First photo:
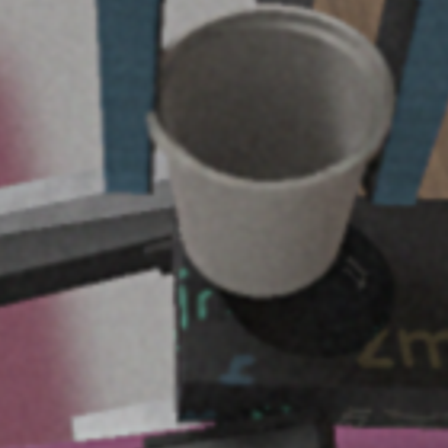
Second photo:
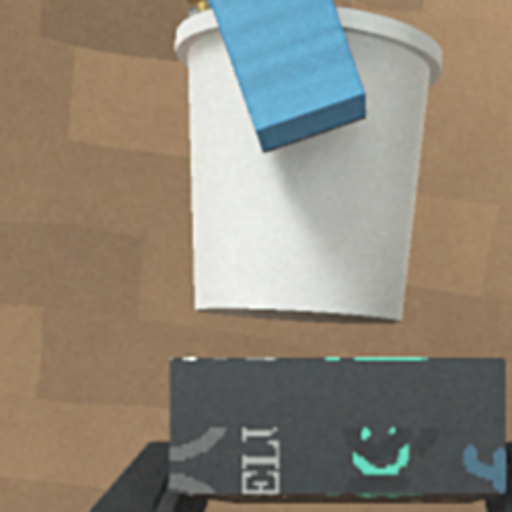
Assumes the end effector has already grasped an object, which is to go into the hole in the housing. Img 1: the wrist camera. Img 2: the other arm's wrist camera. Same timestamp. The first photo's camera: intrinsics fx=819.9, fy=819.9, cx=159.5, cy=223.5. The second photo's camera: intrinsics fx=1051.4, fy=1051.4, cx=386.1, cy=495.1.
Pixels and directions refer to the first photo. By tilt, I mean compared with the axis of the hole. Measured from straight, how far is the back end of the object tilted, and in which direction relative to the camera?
6°, toward the camera
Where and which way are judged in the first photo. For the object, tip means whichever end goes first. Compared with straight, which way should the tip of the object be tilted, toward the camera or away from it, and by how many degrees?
Toward the camera, 6°
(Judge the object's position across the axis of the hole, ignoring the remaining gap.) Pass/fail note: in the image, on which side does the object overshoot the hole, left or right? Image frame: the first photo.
Left
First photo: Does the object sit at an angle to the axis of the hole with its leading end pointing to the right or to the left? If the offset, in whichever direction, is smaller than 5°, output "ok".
Right
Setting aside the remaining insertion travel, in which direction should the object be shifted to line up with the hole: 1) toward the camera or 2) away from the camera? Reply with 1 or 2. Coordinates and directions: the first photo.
1
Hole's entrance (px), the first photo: (306, 278)
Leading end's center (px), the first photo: (260, 226)
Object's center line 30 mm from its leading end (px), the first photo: (266, 105)
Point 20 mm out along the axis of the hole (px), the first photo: (333, 205)
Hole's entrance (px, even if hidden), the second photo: (341, 382)
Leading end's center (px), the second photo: (299, 316)
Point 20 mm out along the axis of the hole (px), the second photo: (341, 238)
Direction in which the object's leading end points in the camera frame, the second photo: [-0.05, 0.99, 0.11]
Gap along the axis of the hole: 7.4 mm
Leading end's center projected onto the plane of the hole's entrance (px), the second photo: (299, 373)
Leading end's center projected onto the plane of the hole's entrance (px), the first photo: (253, 251)
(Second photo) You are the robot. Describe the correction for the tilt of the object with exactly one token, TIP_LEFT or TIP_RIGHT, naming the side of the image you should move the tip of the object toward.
TIP_RIGHT
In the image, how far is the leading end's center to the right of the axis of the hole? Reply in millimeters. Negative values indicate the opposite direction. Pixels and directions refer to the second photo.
-5.6
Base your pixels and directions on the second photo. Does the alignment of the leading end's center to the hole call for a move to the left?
No
